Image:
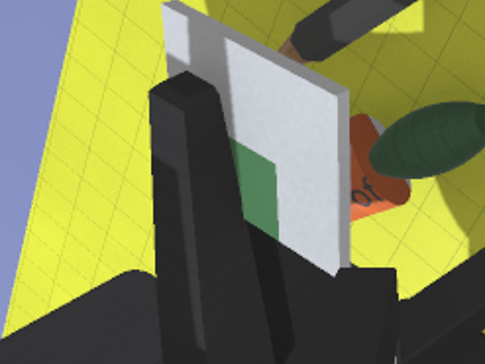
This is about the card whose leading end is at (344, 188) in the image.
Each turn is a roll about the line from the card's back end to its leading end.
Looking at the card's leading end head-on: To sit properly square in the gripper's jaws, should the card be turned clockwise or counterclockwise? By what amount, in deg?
counterclockwise, 6°

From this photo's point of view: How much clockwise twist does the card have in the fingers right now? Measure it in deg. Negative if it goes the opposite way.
6

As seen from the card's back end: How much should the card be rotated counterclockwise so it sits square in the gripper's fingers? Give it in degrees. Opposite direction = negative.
-6

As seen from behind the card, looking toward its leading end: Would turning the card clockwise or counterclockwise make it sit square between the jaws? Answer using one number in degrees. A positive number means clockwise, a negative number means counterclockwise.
6
